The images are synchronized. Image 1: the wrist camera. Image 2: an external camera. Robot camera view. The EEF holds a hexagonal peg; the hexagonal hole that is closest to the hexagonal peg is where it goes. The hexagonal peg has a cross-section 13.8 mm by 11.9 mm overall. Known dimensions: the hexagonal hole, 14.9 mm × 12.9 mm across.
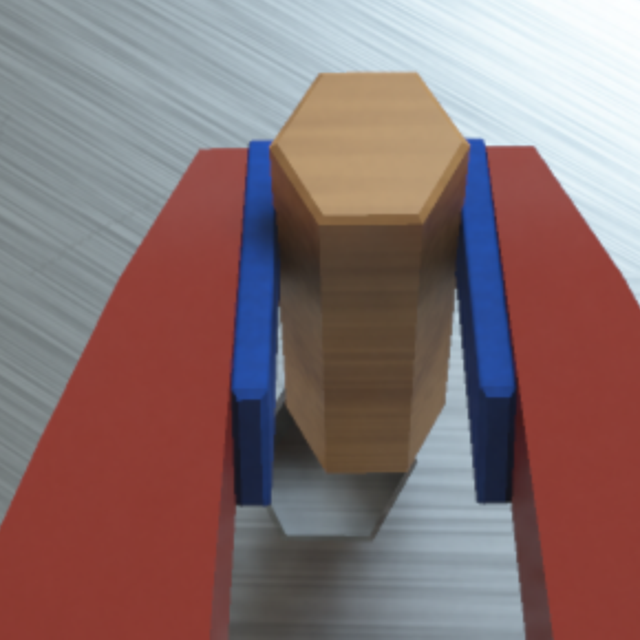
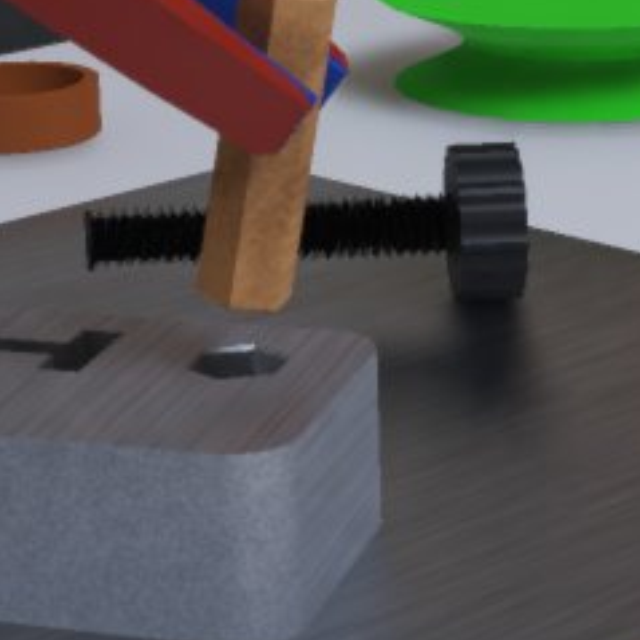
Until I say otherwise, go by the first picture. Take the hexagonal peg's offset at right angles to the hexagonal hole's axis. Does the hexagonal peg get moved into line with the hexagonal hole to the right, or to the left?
left
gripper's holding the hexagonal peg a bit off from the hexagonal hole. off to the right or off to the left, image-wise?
to the right
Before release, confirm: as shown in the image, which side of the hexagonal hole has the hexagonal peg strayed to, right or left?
Right
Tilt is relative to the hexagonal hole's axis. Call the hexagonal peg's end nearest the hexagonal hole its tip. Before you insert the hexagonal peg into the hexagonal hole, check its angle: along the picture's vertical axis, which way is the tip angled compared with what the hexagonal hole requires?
Down
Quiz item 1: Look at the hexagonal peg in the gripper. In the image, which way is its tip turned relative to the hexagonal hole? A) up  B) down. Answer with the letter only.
B
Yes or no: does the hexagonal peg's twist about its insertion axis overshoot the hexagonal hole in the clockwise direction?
No
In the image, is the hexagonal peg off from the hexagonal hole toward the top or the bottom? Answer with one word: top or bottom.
top
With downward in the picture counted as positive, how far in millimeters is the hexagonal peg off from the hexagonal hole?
-2.5 mm
